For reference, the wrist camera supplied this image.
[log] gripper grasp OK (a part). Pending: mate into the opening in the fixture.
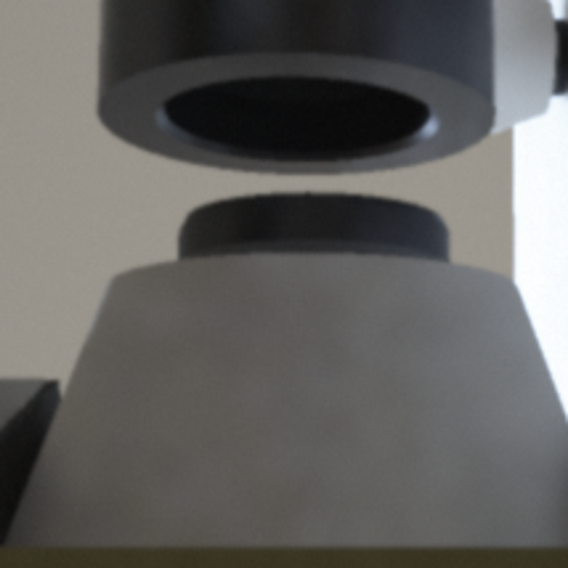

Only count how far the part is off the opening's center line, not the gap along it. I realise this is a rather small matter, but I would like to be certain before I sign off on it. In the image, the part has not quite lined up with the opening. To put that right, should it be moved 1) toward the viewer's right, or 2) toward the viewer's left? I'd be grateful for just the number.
2
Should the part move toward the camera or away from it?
away
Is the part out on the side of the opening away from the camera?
No
